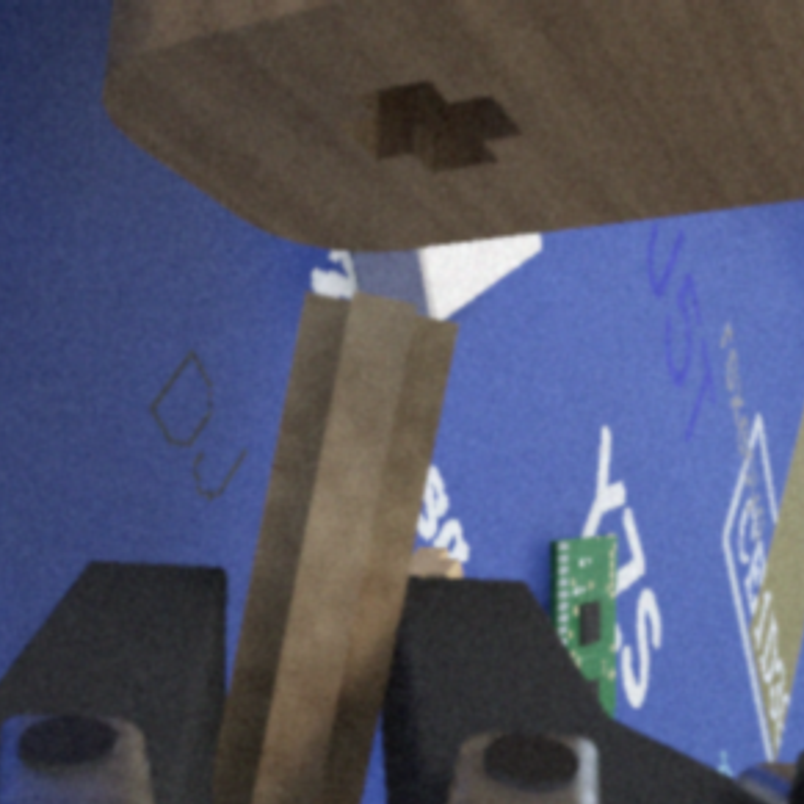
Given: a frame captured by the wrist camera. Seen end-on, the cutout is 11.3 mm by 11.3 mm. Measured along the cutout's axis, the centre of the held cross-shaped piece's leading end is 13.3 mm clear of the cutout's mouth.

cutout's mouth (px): (430, 129)
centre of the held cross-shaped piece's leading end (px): (381, 312)
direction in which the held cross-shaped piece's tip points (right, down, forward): [0.20, -0.98, -0.08]
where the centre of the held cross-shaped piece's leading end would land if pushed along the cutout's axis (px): (400, 114)

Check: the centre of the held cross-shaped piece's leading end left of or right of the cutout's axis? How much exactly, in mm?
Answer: 2.1 mm left

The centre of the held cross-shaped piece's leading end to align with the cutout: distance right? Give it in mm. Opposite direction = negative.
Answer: 2.1

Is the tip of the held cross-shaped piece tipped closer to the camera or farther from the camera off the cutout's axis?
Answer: closer

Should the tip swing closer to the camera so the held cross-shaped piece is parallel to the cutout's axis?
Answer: no

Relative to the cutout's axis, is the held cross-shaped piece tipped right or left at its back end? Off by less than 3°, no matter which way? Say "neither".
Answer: left

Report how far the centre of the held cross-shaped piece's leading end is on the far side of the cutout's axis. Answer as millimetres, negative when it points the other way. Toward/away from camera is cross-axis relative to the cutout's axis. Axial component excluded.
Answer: -1.6

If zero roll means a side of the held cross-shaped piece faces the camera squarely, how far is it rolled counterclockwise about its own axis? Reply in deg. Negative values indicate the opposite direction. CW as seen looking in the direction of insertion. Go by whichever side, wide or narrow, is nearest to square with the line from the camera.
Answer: 0

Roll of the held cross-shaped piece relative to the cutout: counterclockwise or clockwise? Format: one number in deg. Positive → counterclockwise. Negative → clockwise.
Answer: -33
